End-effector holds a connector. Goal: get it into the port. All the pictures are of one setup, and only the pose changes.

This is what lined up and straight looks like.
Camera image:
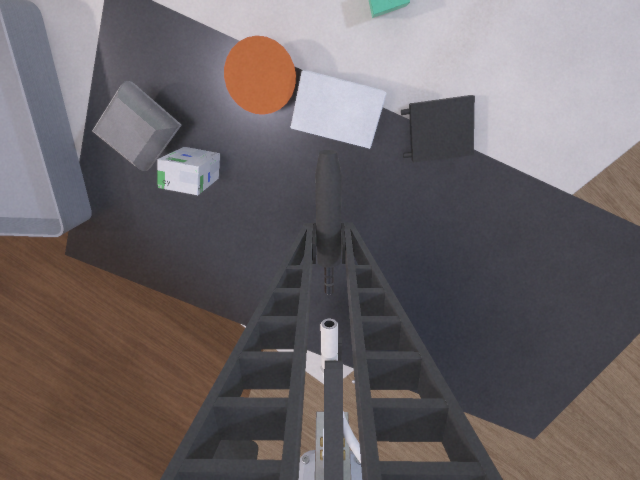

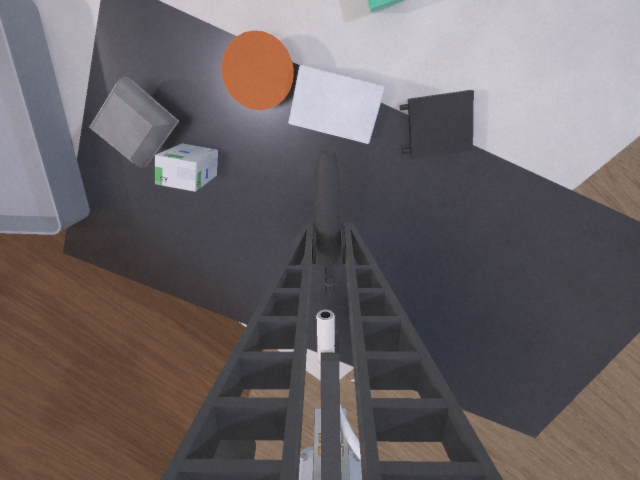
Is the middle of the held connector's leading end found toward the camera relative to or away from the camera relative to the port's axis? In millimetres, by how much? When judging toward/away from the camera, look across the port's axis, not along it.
0 mm
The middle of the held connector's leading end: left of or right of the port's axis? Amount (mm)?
2 mm right
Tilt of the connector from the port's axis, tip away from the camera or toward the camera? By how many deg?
0.6° toward
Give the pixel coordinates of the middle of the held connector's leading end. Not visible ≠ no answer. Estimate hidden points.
[330, 293]
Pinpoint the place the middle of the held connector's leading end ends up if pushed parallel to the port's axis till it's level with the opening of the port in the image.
[330, 315]
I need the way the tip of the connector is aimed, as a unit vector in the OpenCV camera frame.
[0.04, 0.89, 0.45]
